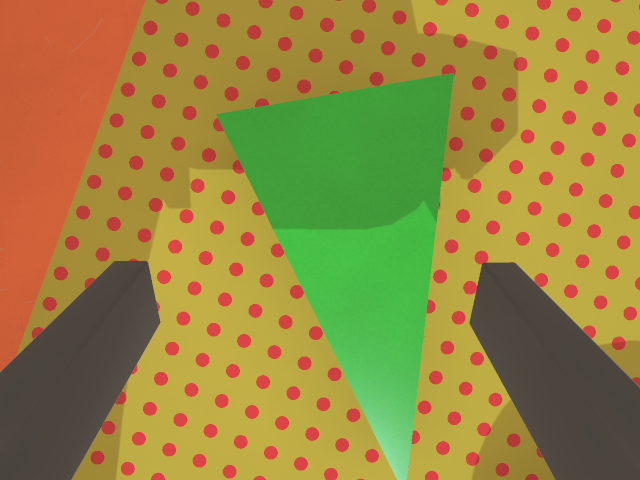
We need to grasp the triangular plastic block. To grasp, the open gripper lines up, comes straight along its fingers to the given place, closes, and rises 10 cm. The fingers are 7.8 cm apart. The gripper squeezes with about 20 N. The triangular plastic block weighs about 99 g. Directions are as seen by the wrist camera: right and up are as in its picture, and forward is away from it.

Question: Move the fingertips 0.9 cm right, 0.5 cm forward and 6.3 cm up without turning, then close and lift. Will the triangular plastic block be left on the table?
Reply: Yes.

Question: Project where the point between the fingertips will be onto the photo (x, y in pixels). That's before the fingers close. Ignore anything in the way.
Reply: (349, 44)

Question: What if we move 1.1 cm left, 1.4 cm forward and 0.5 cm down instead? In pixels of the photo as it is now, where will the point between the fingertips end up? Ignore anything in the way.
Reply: (277, 304)

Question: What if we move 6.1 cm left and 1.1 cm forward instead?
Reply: (92, 288)

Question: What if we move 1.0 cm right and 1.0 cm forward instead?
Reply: (352, 289)
